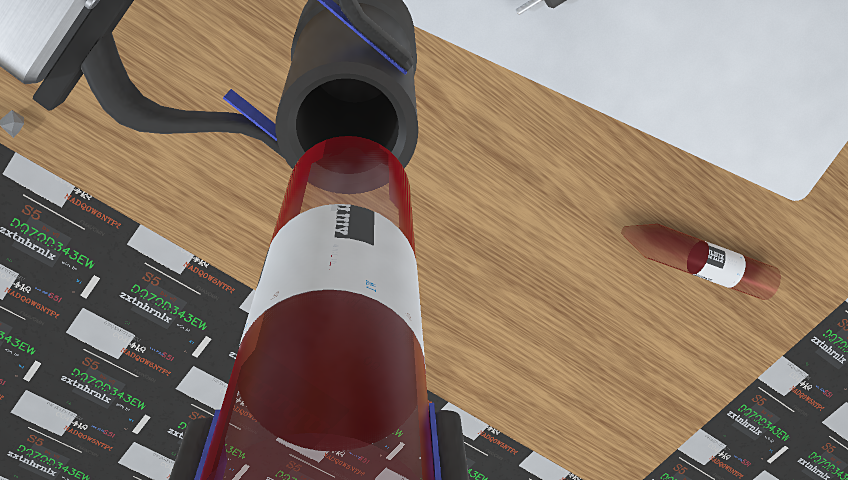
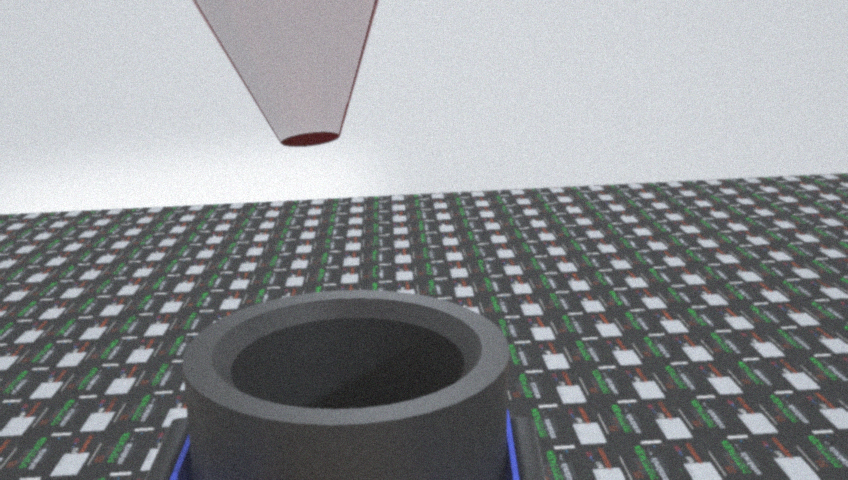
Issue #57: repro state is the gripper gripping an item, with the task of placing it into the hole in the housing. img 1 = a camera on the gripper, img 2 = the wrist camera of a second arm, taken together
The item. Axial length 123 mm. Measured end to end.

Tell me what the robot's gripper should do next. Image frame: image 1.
Swing the item's back end 6° away from the camera, pivoting on its tip. Shift the item 2.0 mm left and 2.9 mm away from the camera. Then guide it straight in.
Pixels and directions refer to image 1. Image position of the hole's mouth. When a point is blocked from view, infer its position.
(347, 130)
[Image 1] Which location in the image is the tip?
(352, 160)
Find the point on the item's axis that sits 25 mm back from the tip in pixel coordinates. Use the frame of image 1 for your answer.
(349, 198)
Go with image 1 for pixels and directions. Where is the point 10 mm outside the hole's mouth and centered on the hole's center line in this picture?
(345, 146)
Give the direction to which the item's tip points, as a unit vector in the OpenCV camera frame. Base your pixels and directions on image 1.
[-0.04, -0.40, 0.92]
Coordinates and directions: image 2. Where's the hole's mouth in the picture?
(348, 345)
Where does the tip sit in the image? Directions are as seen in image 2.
(310, 139)
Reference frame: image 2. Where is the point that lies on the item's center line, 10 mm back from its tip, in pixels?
(297, 45)
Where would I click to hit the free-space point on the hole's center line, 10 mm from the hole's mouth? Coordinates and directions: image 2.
(346, 263)
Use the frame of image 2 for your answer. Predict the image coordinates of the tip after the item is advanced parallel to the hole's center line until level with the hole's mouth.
(318, 344)
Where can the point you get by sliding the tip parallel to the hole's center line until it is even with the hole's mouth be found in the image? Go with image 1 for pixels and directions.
(355, 121)
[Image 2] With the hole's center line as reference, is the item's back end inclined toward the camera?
Yes
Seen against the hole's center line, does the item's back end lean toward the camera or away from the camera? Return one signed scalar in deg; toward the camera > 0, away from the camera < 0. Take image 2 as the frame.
3
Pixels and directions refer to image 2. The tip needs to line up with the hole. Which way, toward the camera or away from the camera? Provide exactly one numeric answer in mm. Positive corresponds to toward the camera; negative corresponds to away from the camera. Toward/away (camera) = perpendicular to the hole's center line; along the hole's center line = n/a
0.5
